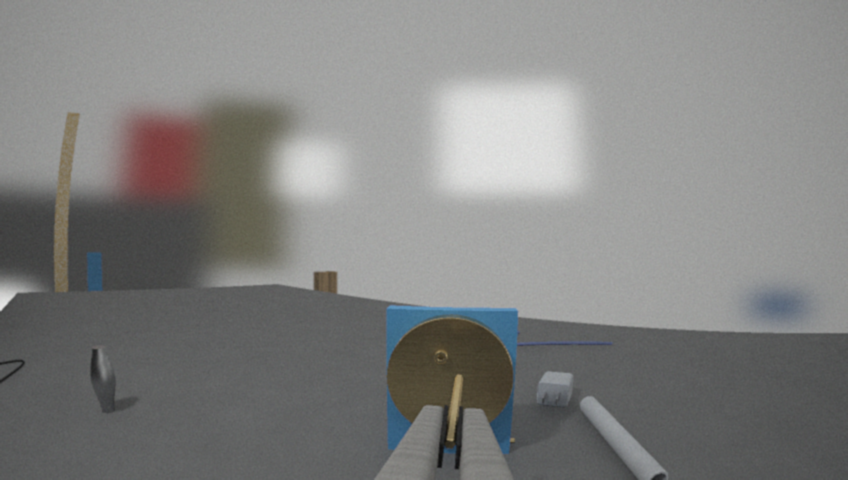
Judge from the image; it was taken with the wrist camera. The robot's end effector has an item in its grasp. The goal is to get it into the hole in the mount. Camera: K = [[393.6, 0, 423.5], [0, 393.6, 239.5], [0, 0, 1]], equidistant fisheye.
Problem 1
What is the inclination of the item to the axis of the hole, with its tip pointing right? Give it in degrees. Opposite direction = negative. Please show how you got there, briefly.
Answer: Tip at (459, 377)
50 mm back along its center line: (453, 416)
If it were straight, that would be at (456, 422)
The difference has a component of 3.5 px left
At about 2.84 px/mm, that's 3.5 / 2.84 = 1.2 mm
Its tail end leans asin(1.2 / 50) = 1° that way, so its tip points right
So: 1
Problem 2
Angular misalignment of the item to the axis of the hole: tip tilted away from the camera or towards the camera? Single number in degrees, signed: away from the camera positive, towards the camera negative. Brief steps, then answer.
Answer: Tip at (459, 377)
50 mm back along its center line: (453, 416)
If it were straight, that would be at (456, 422)
The difference has a component of 5.7 px towards the camera
At about 2.5 px/mm, that's 5.7 / 2.5 = 2.3 mm
Its tail end leans asin(2.3 / 50) = 3° that way, so its tip points away from the camera
So: 3
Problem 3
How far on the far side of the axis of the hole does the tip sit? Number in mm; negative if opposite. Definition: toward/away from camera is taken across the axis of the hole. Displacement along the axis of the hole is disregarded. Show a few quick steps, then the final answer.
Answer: Tip at (459, 377), hole at (440, 357)
Gap along the axis ≈ 62.2 mm
Pushed straight in, it lands at (461, 345)
Its miss has a component of 14.7 px towards the camera
Scale that way ≈ 1.52 px/mm
Offset = 14.7 / 1.52 = 9.7 mm
So: -9.7
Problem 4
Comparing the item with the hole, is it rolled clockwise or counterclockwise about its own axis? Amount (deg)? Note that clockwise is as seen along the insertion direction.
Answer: Can't tell exactly from this view: somewhere between 25° clockwise and 17° counterclockwise. A closer look or another angle would help.
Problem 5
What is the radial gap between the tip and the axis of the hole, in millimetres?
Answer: 15.1 mm
